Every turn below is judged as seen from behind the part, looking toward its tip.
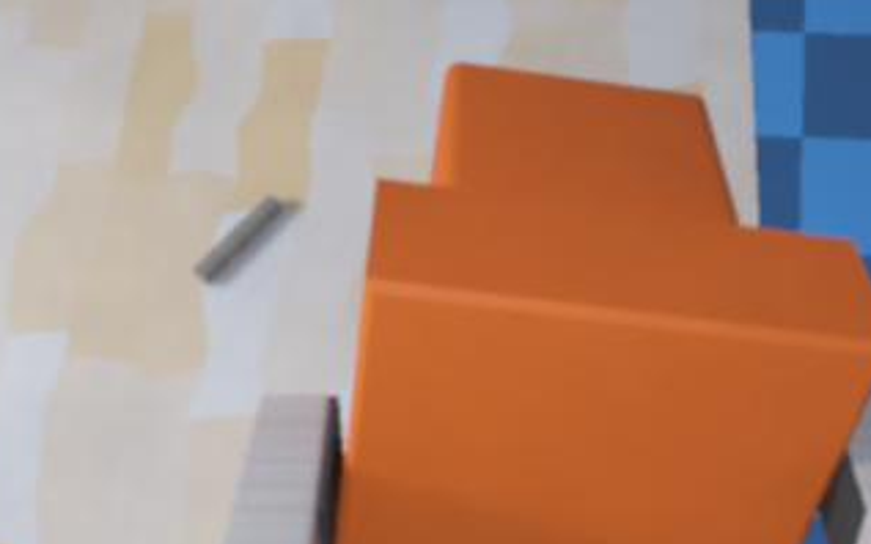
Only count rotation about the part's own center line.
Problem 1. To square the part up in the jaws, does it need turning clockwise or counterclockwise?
counterclockwise
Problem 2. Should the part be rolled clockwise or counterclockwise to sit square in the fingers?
counterclockwise
